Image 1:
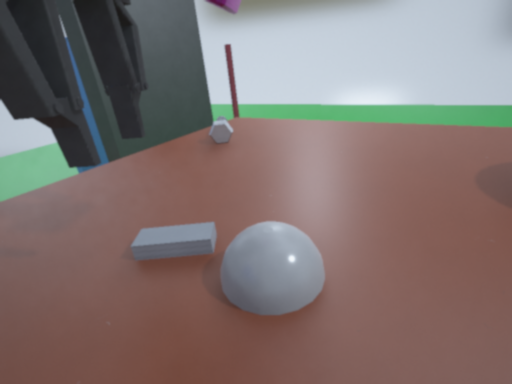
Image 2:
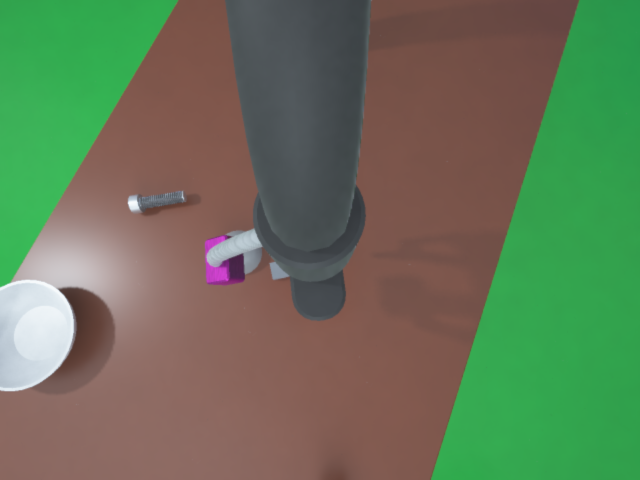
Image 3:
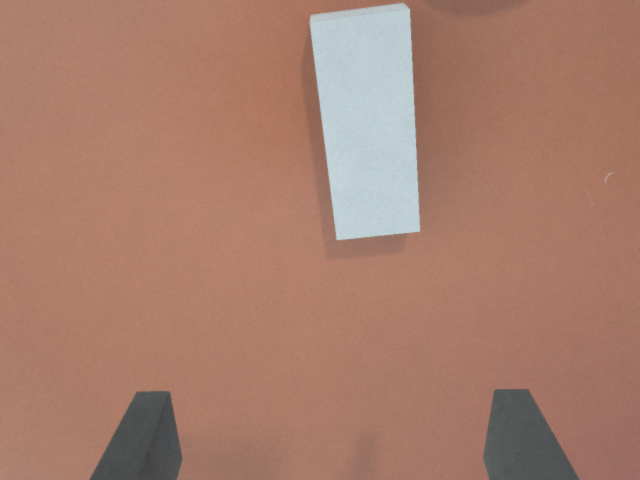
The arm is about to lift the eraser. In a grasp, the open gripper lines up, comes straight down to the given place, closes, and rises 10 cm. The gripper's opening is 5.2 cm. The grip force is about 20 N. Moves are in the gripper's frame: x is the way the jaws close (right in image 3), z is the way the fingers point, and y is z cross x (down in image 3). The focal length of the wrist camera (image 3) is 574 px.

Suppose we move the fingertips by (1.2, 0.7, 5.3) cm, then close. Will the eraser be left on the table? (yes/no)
yes

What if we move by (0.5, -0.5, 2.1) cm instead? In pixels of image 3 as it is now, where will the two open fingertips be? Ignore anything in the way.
(223, 327) and (490, 325)

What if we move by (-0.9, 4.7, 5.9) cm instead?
(211, 389) and (387, 388)

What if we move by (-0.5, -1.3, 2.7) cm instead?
(175, 275) and (436, 272)
